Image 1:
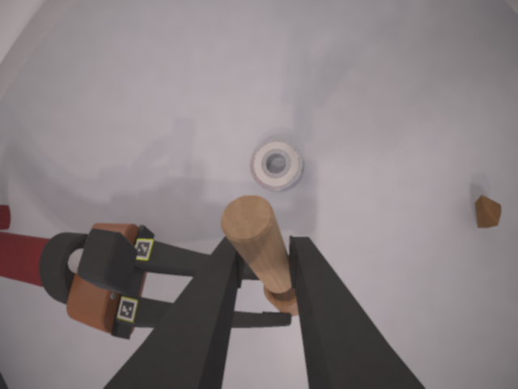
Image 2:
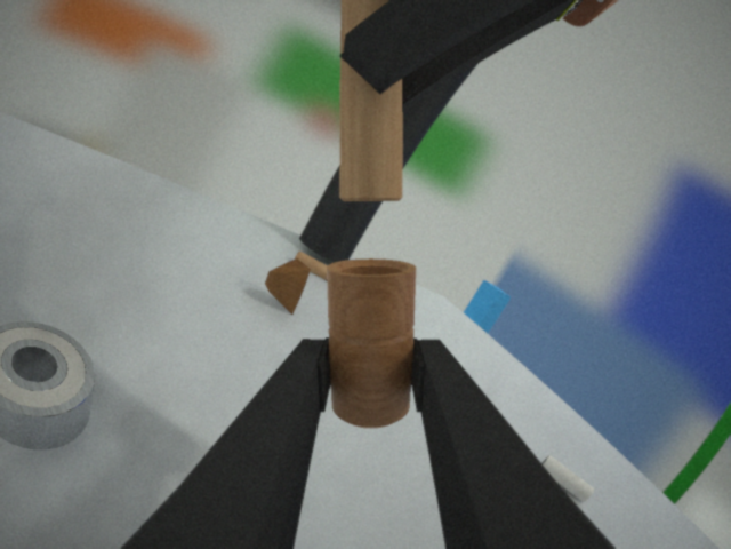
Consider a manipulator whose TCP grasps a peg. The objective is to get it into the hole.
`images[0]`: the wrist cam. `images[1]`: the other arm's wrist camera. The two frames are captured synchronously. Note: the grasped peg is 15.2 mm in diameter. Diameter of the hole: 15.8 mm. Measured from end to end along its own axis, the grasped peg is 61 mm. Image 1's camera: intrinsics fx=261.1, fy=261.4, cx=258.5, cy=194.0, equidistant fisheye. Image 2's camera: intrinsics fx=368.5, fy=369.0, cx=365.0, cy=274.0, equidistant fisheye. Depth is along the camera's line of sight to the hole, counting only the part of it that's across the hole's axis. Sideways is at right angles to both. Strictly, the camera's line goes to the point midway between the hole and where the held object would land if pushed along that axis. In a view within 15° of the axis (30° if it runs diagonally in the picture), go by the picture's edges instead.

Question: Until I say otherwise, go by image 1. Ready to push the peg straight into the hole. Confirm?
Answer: Yes. It's lined up and straight, so guide it straight in.
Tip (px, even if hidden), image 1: (279, 278)
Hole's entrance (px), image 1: (283, 286)
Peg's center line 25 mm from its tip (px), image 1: (269, 260)
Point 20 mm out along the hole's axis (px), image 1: (278, 276)
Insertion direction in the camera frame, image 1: [0.22, 0.56, 0.80]
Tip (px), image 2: (371, 200)
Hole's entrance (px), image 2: (371, 266)
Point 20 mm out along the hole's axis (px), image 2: (371, 186)
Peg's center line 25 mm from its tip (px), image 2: (371, 100)
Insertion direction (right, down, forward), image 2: [0.00, 0.98, 0.22]
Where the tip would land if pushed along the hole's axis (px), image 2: (371, 266)
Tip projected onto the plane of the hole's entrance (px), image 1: (283, 286)
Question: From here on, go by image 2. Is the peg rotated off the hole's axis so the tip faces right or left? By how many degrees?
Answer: 0°
